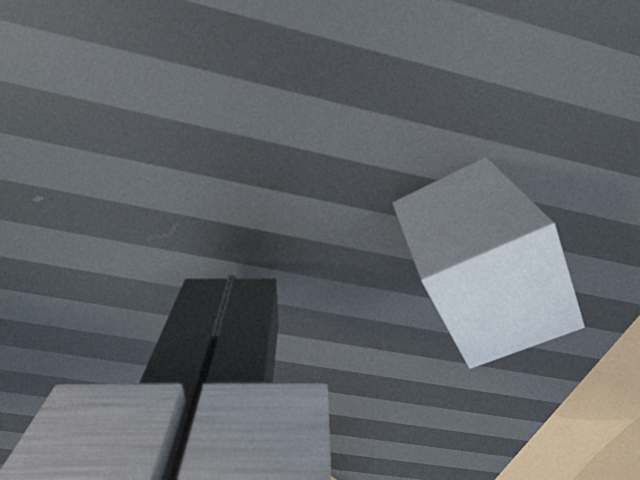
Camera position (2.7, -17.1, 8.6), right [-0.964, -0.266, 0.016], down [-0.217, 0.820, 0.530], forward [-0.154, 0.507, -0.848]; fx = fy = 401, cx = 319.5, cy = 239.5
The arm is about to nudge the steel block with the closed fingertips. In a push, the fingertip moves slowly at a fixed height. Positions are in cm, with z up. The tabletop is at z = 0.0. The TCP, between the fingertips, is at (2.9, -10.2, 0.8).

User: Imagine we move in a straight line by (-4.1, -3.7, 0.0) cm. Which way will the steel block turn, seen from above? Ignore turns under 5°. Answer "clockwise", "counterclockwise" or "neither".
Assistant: clockwise

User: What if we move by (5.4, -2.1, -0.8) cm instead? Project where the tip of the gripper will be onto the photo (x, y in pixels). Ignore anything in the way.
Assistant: (11, 158)
